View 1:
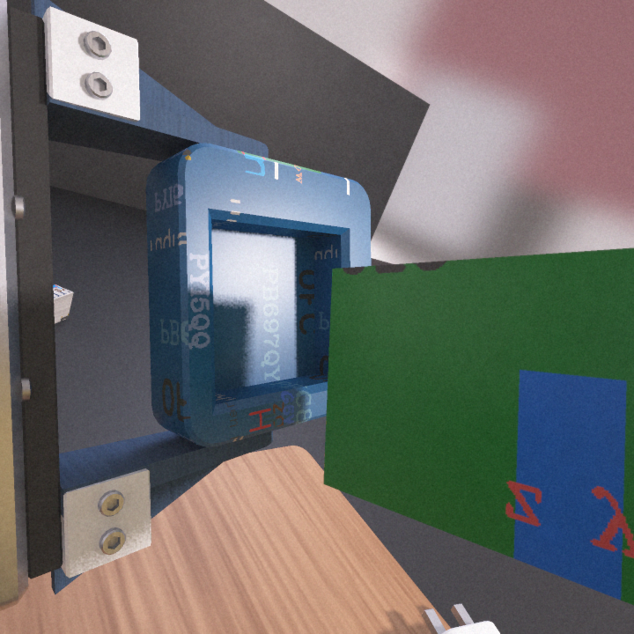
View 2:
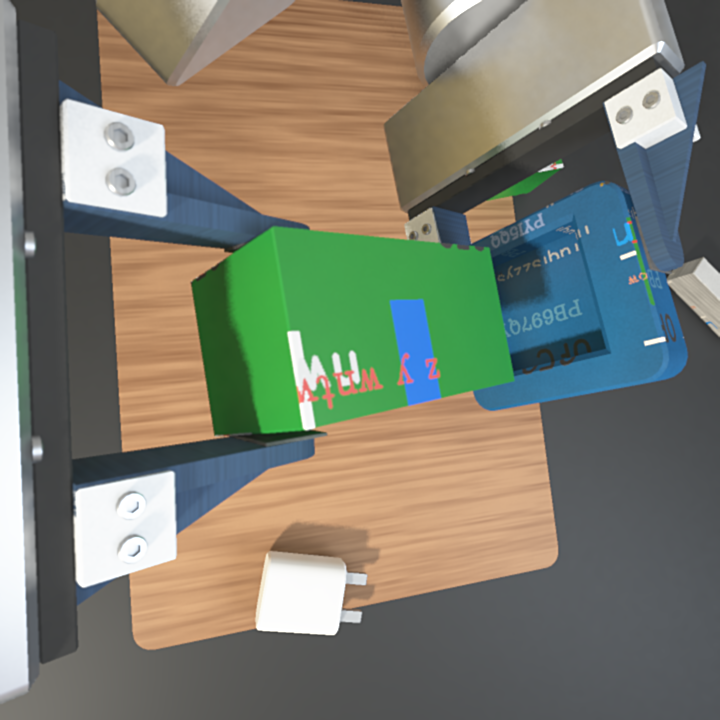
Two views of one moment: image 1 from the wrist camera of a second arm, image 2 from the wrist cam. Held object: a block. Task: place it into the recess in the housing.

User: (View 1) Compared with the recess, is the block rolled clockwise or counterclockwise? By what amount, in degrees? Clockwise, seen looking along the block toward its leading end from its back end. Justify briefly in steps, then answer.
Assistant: Across its leading end, its midline runs from [384, 461] to [391, 279]
Matched to the recess, that would run from [388, 459] to [387, 278]
So it's rolled about 5° clockwise
Answer: clockwise, 5°

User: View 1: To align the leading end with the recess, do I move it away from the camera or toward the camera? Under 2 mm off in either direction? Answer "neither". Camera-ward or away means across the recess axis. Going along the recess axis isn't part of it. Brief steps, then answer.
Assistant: View 1: leading end at [387, 369], recess at [290, 309]
View 2: leading end at [449, 327], recess at [526, 304]
Let g be the gap along the axis, d the offset away from view 1's camera, and s the offset downward in view 1
s ≈ 13.1 mm
In view 1 it looks 23.1 mm out along the axis: 0.64 g + 0.77 d - 0.07 s = 23.1
In view 2 it looks 9.5 mm across the axis (down is positive): 0.97 d + 0.23 s = 9.5
Solving: g = 29.5 mm, d = 6.7 mm
Answer: toward

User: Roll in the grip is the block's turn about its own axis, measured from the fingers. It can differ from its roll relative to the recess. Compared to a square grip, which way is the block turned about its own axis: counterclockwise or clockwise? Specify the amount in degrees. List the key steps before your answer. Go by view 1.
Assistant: Across its leading end, its midline runs from [384, 461] to [391, 279]
Square in the fingers, that would run from [375, 463] to [399, 281]
So it's rolled about 10° counterclockwise
Answer: counterclockwise, 10°

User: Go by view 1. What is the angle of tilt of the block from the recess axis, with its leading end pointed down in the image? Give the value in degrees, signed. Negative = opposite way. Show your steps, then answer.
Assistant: Leading end at [387, 369]
30 mm back along its center line: [521, 387]
If it were straight, that would be at [518, 388]
The difference has a component of 1.2 px up in the image
At about 5.41 px/mm, that's 1.2 / 5.41 = 0.2 mm
Its back end leans asin(0.2 / 30) = 0° that way
Answer: 0

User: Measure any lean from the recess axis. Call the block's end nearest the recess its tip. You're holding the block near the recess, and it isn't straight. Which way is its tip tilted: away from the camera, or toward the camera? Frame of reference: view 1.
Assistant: toward
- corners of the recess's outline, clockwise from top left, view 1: [215, 217], [345, 234], [347, 379], [219, 406]
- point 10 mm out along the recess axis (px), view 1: [315, 310]
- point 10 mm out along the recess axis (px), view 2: [511, 303]
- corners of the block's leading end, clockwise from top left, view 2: [394, 283], [489, 247], [515, 380], [414, 394]
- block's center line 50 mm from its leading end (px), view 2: [337, 336]
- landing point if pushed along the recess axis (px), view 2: [497, 327]
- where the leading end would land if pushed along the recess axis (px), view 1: [304, 357]

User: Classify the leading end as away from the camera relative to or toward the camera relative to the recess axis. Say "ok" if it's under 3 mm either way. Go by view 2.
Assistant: away
